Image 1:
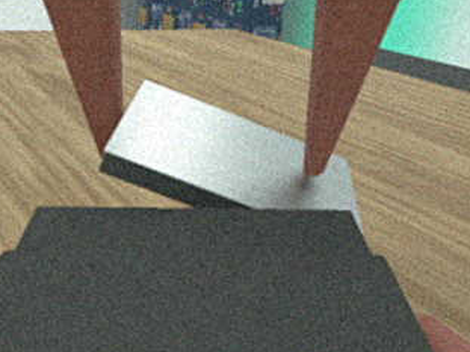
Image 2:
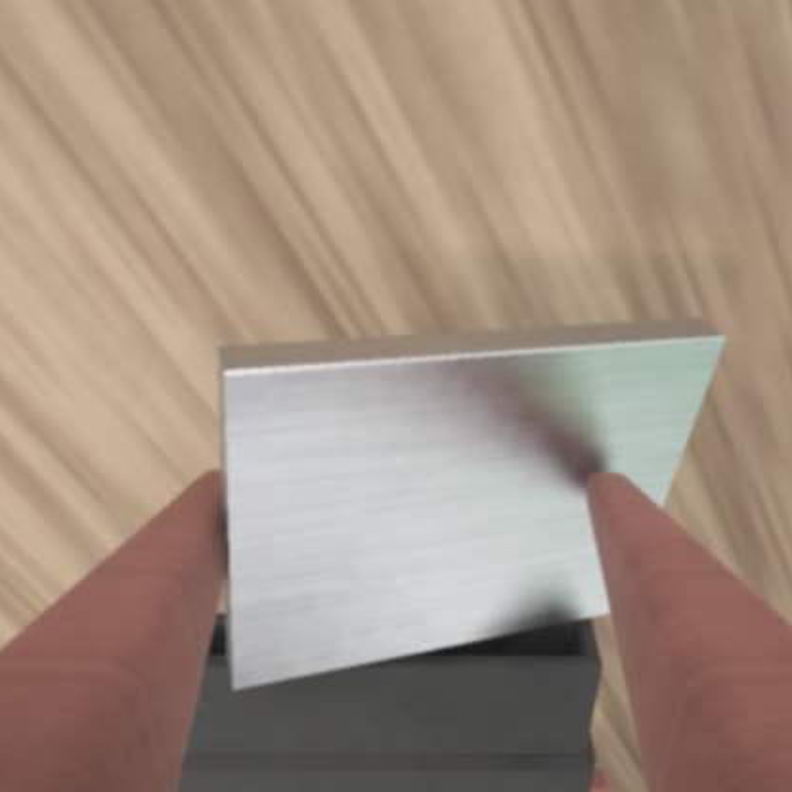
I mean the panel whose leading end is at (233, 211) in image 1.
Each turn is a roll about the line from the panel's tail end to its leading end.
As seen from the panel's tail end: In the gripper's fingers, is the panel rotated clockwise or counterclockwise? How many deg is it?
19° counterclockwise

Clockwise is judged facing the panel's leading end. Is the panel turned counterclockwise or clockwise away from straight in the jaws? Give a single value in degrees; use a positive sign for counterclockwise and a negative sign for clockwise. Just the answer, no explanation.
-19

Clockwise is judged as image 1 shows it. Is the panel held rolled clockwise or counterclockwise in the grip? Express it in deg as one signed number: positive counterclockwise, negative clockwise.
-19

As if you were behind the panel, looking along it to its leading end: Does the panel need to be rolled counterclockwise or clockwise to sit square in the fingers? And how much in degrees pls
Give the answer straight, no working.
19° clockwise
